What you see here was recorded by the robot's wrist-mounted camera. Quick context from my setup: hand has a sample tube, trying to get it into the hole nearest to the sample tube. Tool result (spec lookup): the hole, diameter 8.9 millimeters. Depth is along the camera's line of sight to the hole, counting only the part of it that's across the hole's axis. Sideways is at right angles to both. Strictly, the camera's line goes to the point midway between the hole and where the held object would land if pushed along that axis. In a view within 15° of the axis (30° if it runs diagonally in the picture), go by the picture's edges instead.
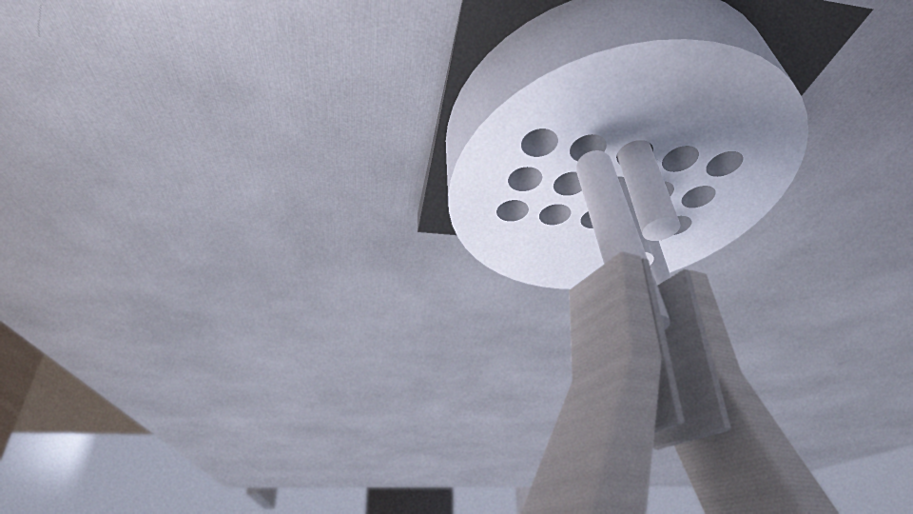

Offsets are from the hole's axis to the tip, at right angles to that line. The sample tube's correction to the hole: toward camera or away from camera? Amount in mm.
Away from camera, 2.8 mm.

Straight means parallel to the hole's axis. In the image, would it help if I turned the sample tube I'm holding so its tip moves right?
Yes

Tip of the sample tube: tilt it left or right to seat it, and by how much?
Right by 2°
